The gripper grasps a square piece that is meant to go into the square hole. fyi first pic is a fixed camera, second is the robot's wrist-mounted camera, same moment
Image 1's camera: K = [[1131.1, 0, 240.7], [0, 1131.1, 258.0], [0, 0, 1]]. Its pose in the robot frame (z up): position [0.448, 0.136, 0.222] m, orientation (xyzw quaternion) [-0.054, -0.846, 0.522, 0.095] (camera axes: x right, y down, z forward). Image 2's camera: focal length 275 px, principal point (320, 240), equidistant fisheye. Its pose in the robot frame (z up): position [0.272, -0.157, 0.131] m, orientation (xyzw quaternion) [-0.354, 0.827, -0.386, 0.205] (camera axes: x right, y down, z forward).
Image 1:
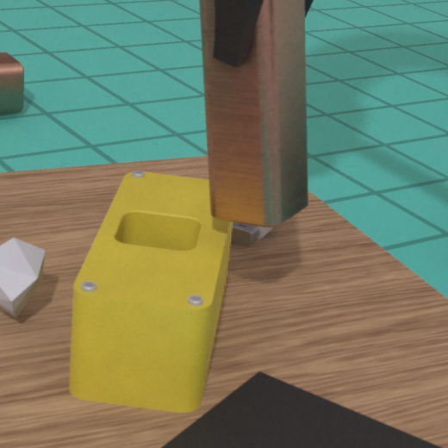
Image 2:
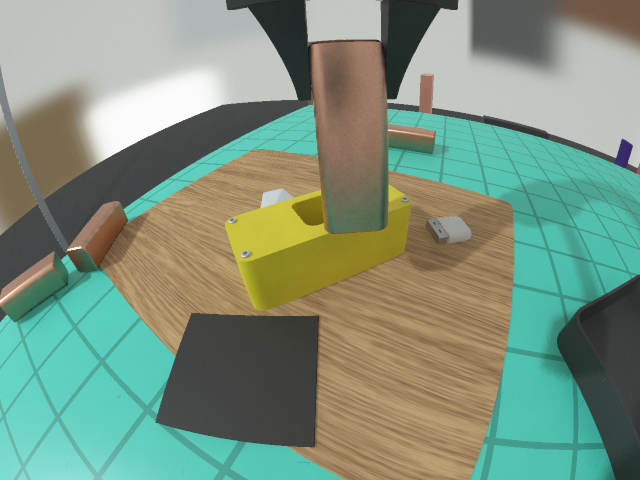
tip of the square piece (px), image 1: (259, 211)
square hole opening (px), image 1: (158, 229)
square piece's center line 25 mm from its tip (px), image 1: (257, 147)
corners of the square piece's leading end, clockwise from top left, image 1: (209, 218), (246, 195), (309, 205), (274, 229)
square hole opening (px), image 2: (321, 207)
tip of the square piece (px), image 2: (354, 219)
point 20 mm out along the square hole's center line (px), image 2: (318, 179)
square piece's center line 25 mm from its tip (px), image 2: (352, 171)
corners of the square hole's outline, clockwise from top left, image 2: (289, 204), (331, 191), (354, 212), (308, 227)
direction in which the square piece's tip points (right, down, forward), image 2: [0.08, 0.87, 0.49]
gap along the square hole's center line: 12.4 mm
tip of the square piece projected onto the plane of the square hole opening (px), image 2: (354, 239)
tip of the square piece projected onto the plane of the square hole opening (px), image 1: (256, 241)
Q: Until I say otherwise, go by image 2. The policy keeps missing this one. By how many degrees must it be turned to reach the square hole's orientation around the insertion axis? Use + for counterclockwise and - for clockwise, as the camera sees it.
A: 26°
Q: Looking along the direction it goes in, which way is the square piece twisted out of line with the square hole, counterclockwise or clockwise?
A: It's twisted 26° clockwise out of line.
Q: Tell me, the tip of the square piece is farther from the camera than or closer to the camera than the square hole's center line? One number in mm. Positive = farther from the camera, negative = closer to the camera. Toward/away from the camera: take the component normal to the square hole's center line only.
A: -32.6
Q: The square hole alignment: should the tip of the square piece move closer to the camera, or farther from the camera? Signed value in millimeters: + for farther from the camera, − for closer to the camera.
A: 32.6
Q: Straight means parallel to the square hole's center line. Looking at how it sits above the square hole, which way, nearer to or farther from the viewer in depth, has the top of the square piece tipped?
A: Away from the viewer
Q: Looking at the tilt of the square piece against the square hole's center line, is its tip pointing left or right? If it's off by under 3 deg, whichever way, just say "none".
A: none
